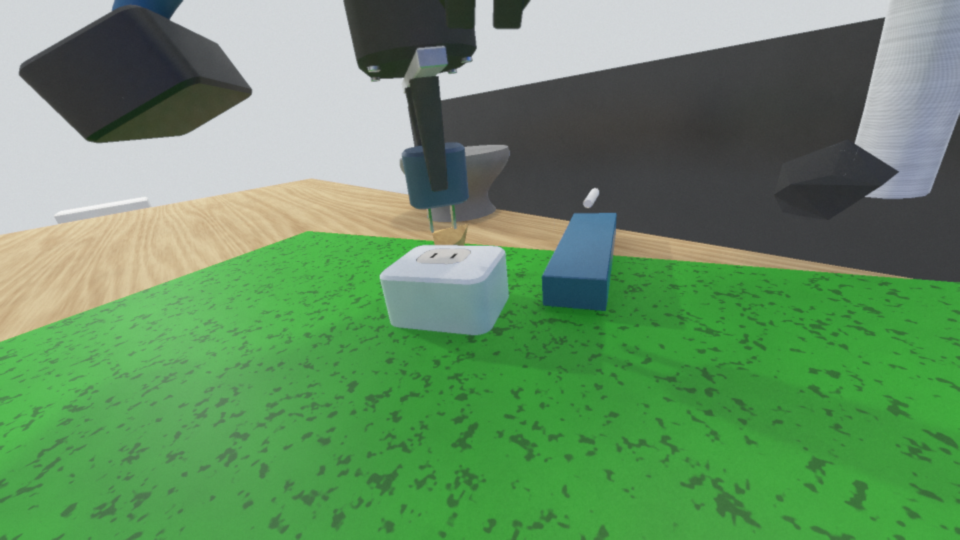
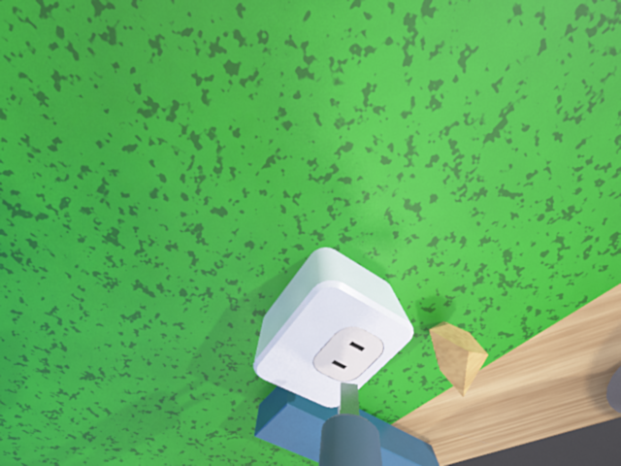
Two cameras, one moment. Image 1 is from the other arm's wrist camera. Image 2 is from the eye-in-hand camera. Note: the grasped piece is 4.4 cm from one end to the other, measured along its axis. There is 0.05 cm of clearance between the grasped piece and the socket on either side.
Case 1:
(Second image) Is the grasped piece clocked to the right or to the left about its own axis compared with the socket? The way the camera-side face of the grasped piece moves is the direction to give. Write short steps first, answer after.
Across its leading end, its midline runs from (339, 394) to (356, 396)
Matched to the socket, that would run from (341, 391) to (354, 399)
So it's rolled about 34° to the left
Answer: Left
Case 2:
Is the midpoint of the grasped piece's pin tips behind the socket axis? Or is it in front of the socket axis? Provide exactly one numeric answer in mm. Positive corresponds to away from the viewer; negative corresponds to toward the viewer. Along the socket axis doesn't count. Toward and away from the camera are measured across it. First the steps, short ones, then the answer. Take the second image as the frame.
The second image: leading end at (347, 395), socket at (348, 355)
The first image: leading end at (443, 229), socket at (443, 255)
Let g be the gap along the axis, d the offset away from the second image's camera, and s the offset to the right in the second image
s ≈ -2.9 mm
In the second image it looks 13.2 mm out along the axis: 0.75 g + 0.66 d + 0.01 s = 13.2
In the first image it looks 2.0 mm across the axis (right is positive): 0.96 d - 0.3 s = 2.0
Solving: g = 16.6 mm, d = 1.2 mm
Answer: 1.2
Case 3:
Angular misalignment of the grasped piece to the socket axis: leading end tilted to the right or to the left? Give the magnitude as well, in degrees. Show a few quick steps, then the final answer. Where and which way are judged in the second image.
Leading end at (347, 395)
20 mm back along its center line: (348, 458)
If it were straight, that would be at (358, 459)
The difference has a component of 9.5 px to the left
At about 3.3 px/mm, that's 9.5 / 3.3 = 2.9 mm
Its back end leans asin(2.9 / 20) = 8° that way, so its leading end points to the right
Answer: 8° right
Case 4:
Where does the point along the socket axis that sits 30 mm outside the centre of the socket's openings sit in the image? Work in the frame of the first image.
(435, 204)
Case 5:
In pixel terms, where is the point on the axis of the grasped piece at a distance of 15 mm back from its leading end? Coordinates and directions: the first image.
(440, 203)
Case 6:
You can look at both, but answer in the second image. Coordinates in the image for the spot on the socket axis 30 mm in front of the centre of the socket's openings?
(362, 432)
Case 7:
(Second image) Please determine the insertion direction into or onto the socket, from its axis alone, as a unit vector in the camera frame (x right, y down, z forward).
[-0.02, -0.38, 0.92]
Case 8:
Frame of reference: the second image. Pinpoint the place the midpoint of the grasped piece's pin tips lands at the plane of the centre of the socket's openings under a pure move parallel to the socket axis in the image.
(341, 358)
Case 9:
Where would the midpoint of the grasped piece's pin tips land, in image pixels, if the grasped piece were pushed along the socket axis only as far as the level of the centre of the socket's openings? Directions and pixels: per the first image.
(447, 256)
